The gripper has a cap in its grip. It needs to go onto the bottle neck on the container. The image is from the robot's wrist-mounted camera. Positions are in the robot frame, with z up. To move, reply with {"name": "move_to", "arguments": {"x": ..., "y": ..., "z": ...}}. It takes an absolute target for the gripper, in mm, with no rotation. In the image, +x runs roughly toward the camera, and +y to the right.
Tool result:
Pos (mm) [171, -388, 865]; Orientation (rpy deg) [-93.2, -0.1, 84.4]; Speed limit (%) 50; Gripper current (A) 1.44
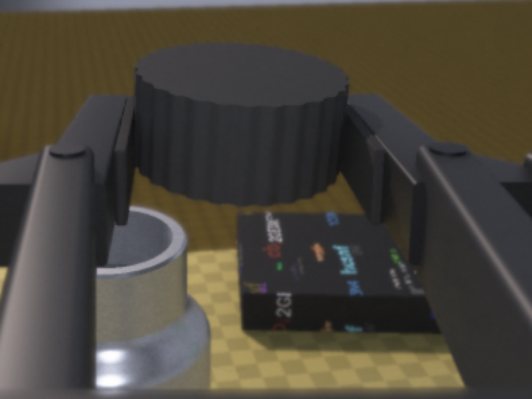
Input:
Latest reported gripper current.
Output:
1.44 A
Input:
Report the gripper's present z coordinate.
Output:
865 mm
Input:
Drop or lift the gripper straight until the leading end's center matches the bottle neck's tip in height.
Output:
{"name": "move_to", "arguments": {"x": 171, "y": -388, "z": 847}}
